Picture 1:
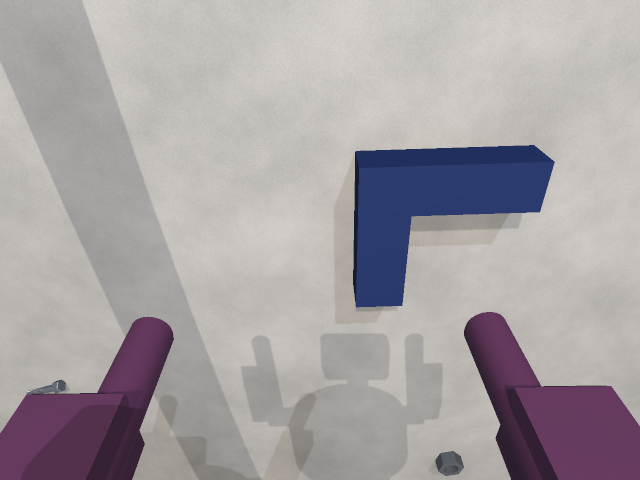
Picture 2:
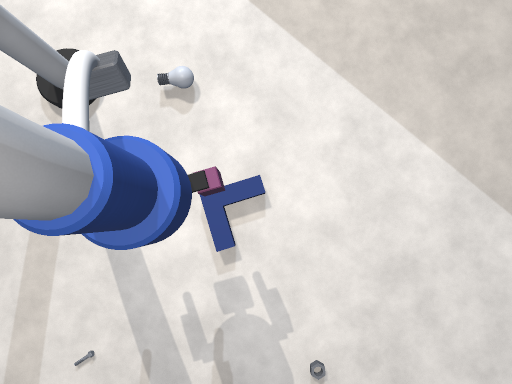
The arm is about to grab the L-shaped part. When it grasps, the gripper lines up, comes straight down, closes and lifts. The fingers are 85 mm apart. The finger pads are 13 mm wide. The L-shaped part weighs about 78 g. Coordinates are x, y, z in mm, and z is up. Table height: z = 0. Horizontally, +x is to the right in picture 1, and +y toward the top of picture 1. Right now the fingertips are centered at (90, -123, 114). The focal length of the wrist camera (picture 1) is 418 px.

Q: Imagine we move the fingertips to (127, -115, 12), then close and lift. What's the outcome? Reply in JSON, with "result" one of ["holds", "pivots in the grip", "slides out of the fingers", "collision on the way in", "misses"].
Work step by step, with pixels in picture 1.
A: Open fingertips: (304, 167) and (479, 165)
Their height above the table: 12 mm
Way in: a finger hits the L-shaped part at (488, 168).
Answer: {"result": "collision on the way in"}

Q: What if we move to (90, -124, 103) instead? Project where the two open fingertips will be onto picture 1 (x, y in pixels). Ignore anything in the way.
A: (182, 310) and (452, 306)

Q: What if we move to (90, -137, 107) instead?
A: (187, 347) and (449, 343)
